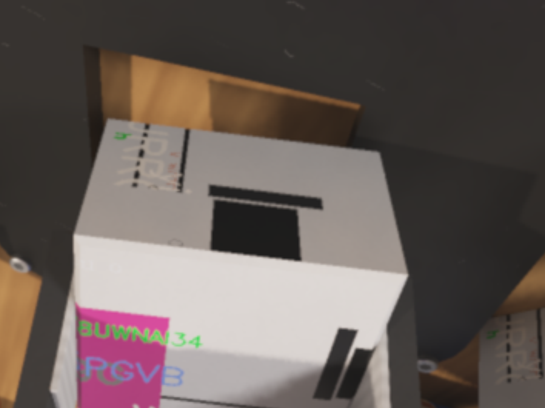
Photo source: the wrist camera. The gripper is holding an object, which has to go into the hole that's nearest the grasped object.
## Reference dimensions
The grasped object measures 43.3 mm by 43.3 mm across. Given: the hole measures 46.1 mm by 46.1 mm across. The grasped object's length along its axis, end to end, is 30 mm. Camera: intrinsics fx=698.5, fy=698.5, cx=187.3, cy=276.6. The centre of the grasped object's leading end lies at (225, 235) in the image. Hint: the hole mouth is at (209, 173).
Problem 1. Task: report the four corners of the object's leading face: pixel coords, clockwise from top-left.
(114, 121), (371, 153), (313, 326), (109, 302)
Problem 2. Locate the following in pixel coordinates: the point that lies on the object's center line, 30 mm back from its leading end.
(219, 364)
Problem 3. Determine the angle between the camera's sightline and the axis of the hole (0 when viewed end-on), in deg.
48°
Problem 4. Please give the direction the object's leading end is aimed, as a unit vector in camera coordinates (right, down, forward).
[0.07, -0.68, 0.73]
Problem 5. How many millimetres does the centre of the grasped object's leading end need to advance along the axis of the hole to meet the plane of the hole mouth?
11 mm
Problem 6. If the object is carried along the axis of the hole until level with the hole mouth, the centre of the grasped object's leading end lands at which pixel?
(237, 192)
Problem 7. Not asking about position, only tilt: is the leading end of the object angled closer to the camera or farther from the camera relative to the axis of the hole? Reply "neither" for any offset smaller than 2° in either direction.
farther
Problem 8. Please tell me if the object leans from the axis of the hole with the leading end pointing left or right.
left
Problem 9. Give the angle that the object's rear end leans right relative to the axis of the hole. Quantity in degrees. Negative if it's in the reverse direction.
+8
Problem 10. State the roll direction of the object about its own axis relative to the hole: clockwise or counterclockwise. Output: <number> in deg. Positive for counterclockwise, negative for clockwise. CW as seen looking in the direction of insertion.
0
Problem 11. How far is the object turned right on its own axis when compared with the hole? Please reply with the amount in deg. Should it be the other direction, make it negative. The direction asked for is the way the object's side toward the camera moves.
0
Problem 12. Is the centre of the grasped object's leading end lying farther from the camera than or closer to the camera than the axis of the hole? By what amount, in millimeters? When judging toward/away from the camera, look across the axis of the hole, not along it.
farther, 3 mm
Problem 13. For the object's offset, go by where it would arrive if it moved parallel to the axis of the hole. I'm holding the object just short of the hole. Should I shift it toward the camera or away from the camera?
I should shift it toward the camera.
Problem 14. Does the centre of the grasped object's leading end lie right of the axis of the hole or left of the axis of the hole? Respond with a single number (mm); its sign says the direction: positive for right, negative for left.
+6
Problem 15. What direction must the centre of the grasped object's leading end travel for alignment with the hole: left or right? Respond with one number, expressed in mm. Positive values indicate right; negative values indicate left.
-6
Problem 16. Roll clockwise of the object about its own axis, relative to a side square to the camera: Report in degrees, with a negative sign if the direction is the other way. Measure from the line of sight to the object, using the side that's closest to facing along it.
+6
